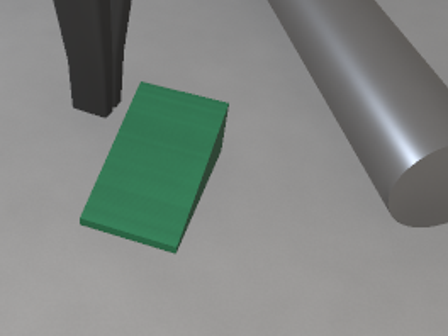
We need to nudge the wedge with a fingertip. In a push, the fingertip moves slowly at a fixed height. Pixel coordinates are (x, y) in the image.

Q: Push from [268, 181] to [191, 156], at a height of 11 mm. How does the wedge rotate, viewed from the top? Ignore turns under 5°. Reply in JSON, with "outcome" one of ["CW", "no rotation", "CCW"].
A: {"outcome": "no rotation"}

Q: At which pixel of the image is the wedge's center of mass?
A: [163, 156]

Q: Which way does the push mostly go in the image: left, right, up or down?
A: left
